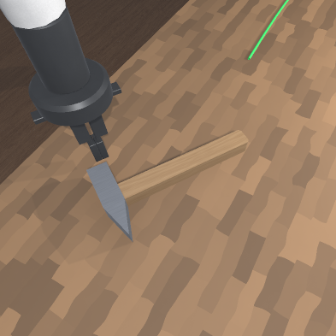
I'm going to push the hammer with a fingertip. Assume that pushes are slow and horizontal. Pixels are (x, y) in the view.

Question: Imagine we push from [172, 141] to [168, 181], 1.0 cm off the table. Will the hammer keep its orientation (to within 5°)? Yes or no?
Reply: No
